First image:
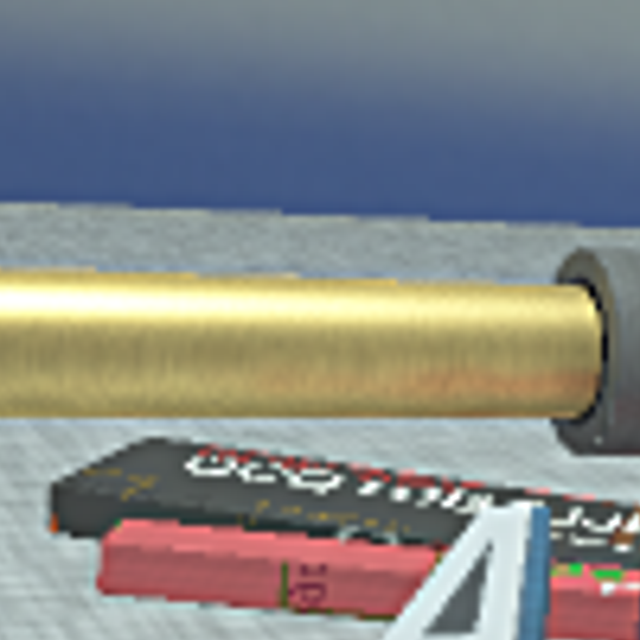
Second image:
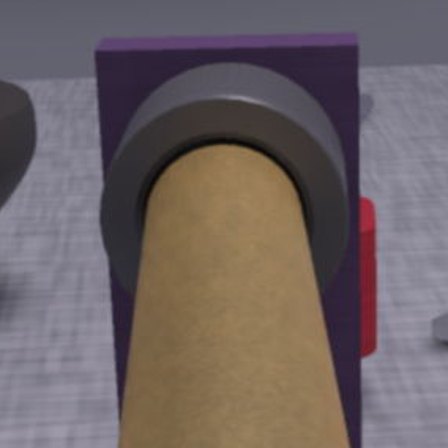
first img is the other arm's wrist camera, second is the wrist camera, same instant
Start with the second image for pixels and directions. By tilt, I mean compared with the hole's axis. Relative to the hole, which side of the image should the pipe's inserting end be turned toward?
Right
